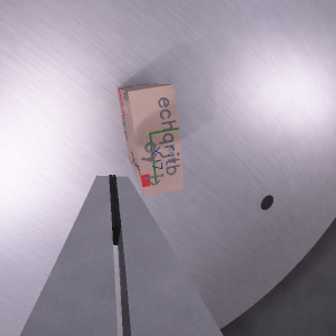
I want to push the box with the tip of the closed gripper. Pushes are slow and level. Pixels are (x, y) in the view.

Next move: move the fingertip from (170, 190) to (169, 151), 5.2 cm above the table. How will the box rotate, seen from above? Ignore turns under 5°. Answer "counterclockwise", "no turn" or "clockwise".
counterclockwise
